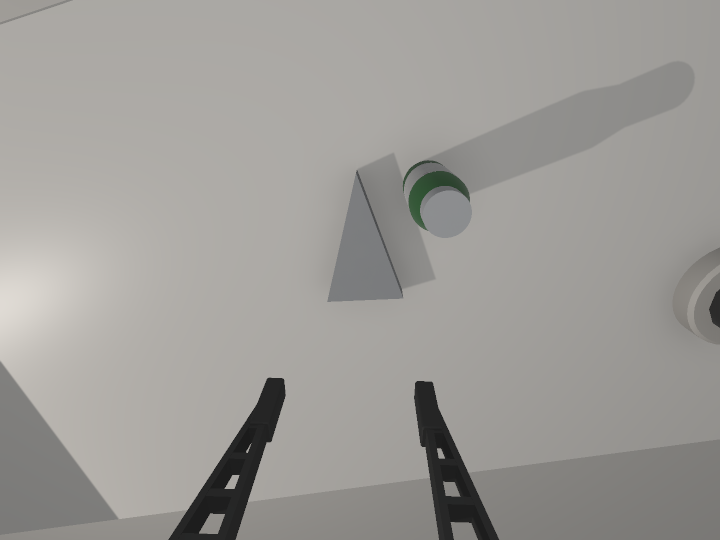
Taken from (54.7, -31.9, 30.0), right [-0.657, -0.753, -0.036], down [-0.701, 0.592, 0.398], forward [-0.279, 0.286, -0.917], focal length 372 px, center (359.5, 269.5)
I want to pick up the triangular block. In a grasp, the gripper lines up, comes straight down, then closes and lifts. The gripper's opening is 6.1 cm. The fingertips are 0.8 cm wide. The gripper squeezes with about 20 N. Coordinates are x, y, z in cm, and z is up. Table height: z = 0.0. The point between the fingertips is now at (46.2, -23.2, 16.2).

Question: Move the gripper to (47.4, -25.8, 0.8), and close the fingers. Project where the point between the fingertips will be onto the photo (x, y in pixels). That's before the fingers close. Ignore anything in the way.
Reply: (374, 234)

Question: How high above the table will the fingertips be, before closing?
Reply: 0.8 cm

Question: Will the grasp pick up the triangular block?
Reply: Yes.

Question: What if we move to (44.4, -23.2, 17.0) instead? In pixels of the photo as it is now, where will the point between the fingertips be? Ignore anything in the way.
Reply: (374, 424)

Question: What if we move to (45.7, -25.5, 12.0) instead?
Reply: (390, 322)

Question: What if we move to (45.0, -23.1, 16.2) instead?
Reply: (364, 405)

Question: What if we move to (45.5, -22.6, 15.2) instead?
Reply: (350, 390)

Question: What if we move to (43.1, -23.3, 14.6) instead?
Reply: (390, 402)

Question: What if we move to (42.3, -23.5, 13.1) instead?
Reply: (402, 390)

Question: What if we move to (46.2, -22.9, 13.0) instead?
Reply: (348, 351)

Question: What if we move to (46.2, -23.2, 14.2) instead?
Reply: (351, 361)
